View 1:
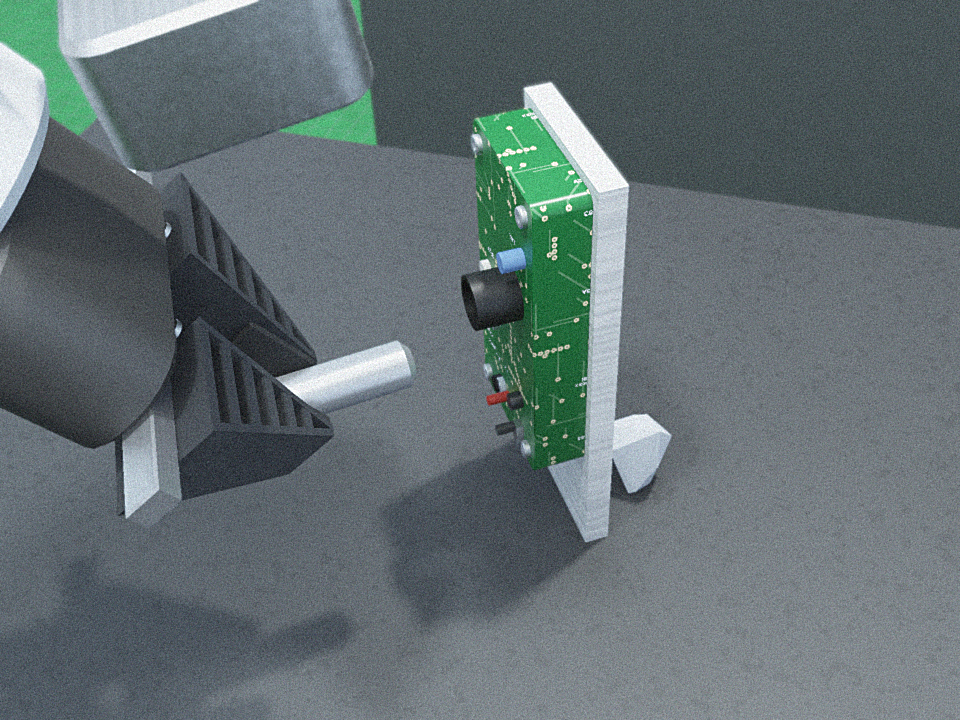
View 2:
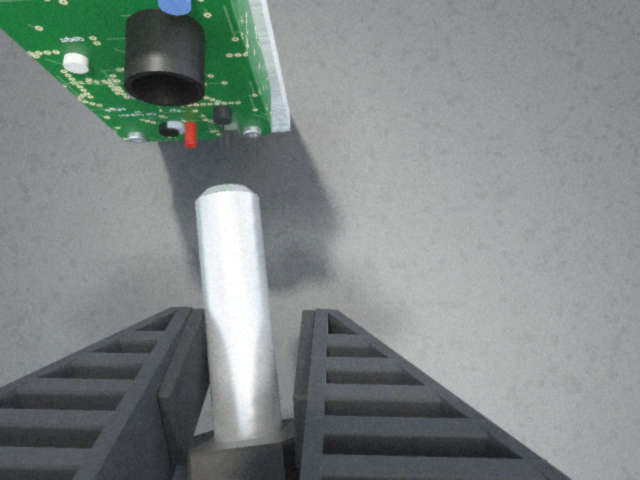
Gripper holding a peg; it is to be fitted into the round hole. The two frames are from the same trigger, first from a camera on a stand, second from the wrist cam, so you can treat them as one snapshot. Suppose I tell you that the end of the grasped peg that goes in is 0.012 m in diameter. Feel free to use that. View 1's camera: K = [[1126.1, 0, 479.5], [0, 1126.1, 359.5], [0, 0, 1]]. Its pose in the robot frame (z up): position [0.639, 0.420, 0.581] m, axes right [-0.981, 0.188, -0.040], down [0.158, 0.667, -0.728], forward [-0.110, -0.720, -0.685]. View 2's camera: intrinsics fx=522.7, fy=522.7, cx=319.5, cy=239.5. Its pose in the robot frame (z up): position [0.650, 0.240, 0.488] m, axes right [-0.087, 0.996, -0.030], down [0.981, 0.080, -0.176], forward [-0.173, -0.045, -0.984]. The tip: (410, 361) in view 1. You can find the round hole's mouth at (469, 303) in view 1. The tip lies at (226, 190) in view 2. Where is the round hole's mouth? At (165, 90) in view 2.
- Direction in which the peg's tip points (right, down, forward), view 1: [0.92, -0.29, 0.26]

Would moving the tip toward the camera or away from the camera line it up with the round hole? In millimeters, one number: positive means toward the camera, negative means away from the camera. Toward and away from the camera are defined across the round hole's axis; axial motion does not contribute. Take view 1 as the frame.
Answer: -4.4

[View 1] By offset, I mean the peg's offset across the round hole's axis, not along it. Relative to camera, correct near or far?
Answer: Far
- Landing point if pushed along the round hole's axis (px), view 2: (225, 98)

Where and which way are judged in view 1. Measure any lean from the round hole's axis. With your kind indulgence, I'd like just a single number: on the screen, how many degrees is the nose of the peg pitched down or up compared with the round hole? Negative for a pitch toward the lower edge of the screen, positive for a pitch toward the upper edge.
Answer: +3°

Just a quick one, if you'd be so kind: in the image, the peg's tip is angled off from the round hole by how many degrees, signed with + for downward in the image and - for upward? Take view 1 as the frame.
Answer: -3°

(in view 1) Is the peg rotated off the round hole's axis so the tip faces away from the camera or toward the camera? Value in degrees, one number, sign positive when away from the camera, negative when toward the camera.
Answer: 3

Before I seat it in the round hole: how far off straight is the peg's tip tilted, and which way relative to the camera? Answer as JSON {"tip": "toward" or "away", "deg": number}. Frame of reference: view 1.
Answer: {"tip": "away", "deg": 3}
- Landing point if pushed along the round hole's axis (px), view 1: (483, 343)
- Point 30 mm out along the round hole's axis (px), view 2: (163, 246)
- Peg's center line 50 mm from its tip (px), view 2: (252, 466)
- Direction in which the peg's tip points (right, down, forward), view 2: [-0.12, -0.98, 0.18]
